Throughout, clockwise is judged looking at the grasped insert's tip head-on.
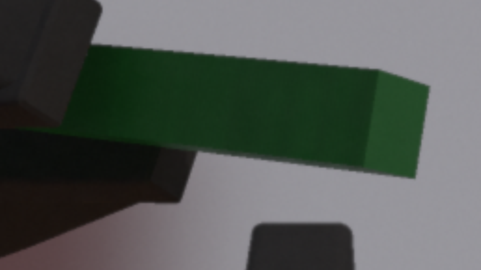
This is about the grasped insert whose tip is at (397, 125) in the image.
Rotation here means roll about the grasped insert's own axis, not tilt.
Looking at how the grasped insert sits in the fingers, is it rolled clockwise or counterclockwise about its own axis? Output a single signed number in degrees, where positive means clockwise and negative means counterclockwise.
-17.3
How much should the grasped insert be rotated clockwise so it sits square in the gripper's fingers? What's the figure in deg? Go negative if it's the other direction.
+17.3
